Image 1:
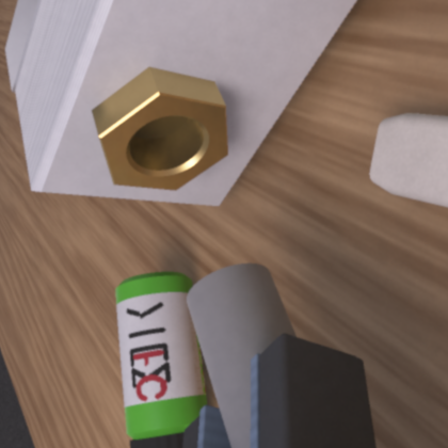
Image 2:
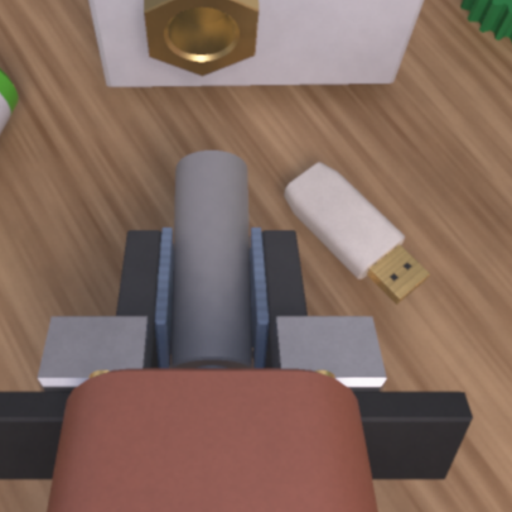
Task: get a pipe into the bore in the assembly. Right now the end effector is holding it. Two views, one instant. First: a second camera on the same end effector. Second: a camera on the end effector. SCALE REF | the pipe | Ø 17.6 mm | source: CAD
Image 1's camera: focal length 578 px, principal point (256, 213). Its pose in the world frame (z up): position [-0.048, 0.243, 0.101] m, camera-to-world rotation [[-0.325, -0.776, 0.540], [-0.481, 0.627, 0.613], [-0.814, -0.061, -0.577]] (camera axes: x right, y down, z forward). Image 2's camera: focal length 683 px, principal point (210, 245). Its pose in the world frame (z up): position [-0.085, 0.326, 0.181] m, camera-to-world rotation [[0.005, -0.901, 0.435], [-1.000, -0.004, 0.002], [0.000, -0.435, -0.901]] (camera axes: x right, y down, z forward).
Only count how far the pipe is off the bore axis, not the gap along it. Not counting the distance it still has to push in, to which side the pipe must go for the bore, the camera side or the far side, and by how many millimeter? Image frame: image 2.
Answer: To the camera side, 1 mm.
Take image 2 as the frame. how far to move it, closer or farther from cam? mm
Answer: closer, 1 mm
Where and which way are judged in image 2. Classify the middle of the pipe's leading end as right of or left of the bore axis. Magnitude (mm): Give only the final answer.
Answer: right, 2 mm
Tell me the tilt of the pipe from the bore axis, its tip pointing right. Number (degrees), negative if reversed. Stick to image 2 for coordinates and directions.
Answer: 1
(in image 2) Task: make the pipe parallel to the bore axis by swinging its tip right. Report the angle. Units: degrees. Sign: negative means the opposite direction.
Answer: -1
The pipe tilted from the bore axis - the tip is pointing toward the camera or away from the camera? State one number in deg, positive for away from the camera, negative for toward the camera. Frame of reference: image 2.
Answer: 0
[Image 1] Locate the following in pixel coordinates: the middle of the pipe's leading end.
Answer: (229, 288)
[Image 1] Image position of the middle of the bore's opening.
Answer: (168, 147)
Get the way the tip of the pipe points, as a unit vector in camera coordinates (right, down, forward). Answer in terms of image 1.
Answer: [-0.33, -0.77, 0.54]
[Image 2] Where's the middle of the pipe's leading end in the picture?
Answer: (211, 170)
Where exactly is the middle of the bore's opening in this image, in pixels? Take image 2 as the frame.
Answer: (201, 35)
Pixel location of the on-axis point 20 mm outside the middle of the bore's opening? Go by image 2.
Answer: (202, 95)
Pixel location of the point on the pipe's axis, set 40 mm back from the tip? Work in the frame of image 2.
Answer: (211, 326)
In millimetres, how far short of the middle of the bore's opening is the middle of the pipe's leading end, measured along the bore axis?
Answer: 42 mm
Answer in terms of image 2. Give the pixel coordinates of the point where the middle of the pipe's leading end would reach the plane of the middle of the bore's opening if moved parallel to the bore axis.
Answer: (209, 37)
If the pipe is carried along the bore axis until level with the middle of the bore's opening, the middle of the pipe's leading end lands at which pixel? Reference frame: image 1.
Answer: (175, 142)
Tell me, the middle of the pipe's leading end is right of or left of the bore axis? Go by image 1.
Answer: right
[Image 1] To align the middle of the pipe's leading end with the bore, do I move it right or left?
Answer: left
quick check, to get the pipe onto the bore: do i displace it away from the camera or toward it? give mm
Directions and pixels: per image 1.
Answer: away from the camera, 1 mm
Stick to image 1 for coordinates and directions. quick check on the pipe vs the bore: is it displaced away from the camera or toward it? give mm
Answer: toward the camera, 1 mm
